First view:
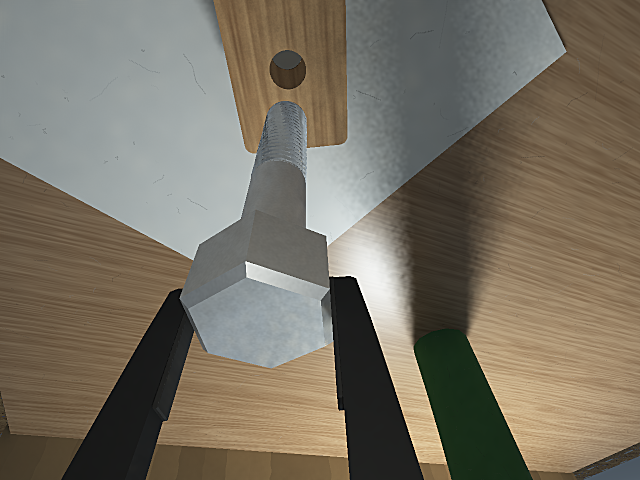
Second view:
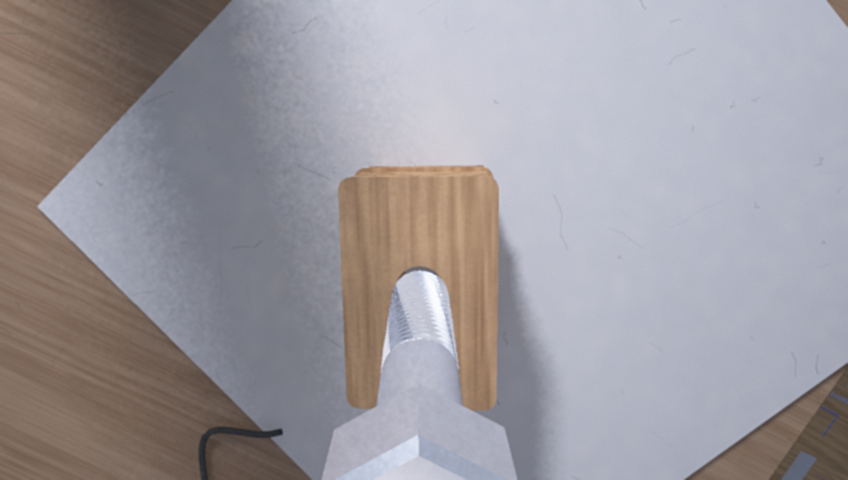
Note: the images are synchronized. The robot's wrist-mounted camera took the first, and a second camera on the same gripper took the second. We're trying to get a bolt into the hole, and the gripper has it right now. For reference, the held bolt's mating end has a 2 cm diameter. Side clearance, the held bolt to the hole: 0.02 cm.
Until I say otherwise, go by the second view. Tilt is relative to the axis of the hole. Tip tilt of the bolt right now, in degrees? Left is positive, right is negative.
+4°
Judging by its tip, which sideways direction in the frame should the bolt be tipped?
Right
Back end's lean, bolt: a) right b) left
a
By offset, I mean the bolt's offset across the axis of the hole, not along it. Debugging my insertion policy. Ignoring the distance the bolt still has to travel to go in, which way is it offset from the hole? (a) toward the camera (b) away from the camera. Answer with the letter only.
a
